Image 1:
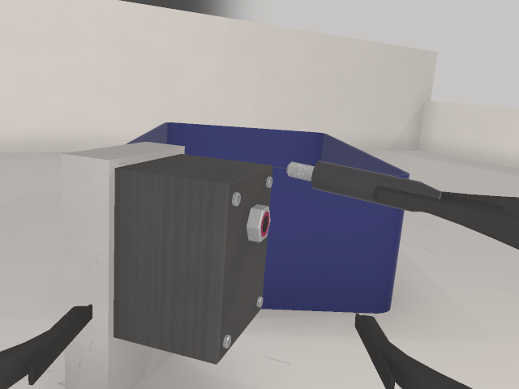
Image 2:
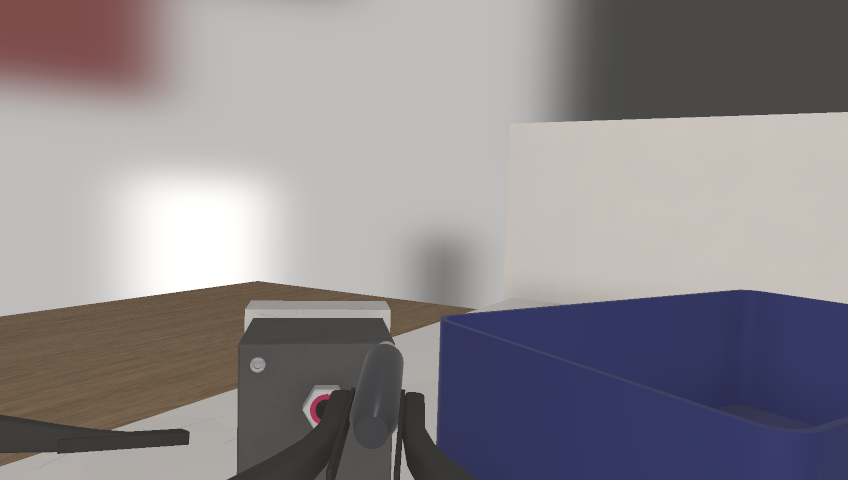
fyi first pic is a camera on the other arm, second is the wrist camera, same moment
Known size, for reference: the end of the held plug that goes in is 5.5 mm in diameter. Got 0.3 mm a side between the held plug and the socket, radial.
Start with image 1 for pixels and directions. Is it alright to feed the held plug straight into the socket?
Not yet. Tilt the held plug's rear end 5° toward the top of the picture and 8° further from the camera, pivoting on its tip. Shift the held plug 20.6 mm toward the bottom of the picture and 12.0 mm nearer to the camera. Then guide it straight in.
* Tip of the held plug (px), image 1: (288, 168)
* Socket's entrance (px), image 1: (265, 224)
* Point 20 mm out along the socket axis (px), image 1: (322, 233)
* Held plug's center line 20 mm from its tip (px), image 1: (340, 180)
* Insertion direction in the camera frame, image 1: [-0.94, -0.14, 0.30]
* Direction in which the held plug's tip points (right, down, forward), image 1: [-0.88, -0.22, 0.43]
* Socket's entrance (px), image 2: (326, 409)
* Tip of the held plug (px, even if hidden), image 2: (386, 349)
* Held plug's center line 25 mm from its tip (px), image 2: (380, 381)
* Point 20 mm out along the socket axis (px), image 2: (326, 437)
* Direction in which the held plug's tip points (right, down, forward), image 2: [0.00, -0.13, 0.99]
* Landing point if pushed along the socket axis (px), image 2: (385, 347)
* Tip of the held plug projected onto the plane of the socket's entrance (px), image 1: (282, 167)
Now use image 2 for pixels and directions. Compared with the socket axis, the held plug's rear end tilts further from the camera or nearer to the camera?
Further
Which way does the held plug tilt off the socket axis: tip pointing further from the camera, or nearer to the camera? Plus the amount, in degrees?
Nearer, 2°
